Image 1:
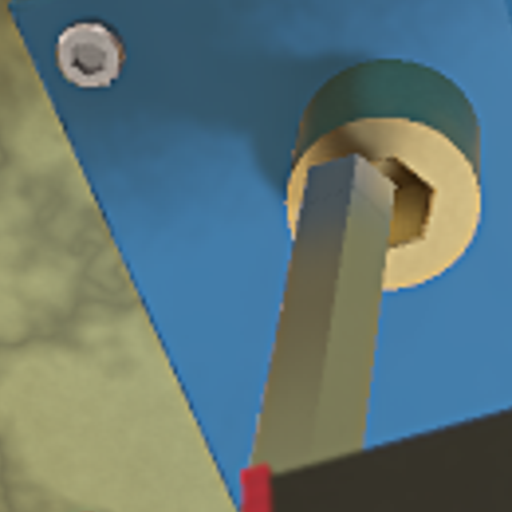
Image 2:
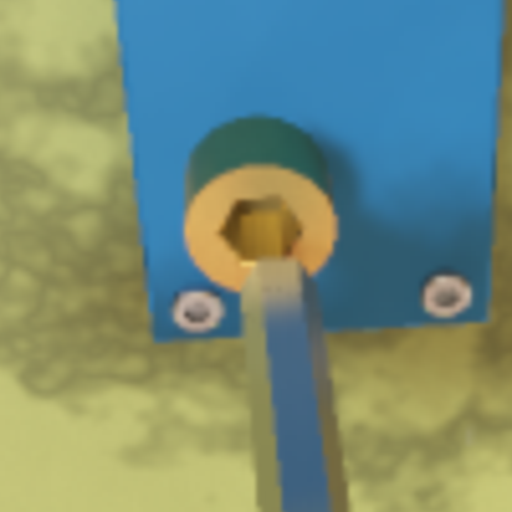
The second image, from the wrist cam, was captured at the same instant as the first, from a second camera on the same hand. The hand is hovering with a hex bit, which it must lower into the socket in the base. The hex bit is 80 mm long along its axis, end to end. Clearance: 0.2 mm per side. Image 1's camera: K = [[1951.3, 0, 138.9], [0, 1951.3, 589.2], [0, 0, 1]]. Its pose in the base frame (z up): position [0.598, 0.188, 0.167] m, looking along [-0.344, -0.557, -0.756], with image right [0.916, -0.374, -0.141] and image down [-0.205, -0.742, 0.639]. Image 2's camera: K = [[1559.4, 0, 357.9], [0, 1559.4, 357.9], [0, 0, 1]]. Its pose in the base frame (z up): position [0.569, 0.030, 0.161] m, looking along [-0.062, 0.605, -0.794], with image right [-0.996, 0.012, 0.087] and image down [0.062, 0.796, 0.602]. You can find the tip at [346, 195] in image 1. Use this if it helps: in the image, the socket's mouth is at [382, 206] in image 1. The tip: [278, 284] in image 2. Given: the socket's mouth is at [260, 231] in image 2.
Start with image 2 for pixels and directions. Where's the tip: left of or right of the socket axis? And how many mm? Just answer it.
right, 1.4 mm
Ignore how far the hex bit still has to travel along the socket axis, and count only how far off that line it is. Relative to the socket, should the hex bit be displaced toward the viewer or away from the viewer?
Toward the viewer
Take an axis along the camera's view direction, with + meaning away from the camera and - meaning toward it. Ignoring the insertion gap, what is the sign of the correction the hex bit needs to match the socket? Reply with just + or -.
-
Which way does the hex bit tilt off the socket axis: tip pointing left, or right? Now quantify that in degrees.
left, 1°
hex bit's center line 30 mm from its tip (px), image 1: [311, 417]
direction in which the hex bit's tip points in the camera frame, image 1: [0.16, -0.64, 0.75]
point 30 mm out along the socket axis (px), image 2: [273, 416]
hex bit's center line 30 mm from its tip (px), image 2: [300, 478]
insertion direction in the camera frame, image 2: [-0.09, -0.60, 0.79]
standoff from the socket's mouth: 4.1 mm
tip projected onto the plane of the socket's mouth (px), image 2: [276, 261]
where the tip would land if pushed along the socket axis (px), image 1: [350, 170]
